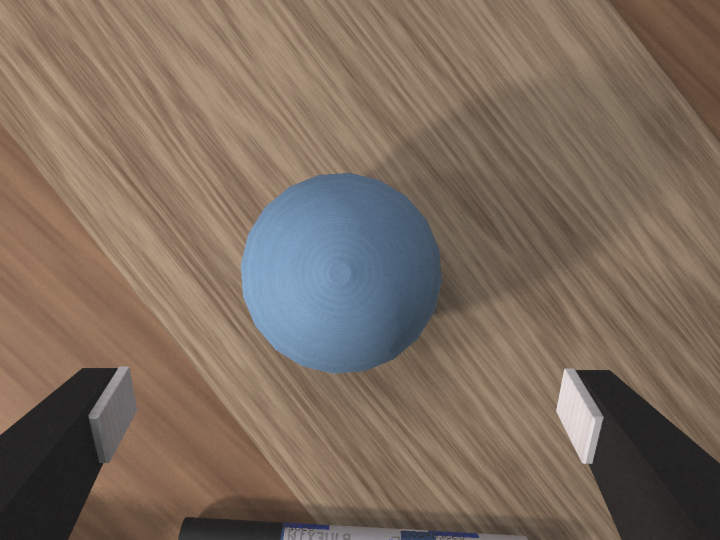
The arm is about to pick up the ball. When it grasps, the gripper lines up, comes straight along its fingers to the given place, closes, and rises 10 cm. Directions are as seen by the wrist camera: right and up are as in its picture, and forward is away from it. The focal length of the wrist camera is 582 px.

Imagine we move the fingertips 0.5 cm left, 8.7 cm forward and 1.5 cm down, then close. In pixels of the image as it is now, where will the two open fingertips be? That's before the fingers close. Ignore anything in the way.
(210, 381) and (464, 382)

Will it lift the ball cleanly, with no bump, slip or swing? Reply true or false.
false
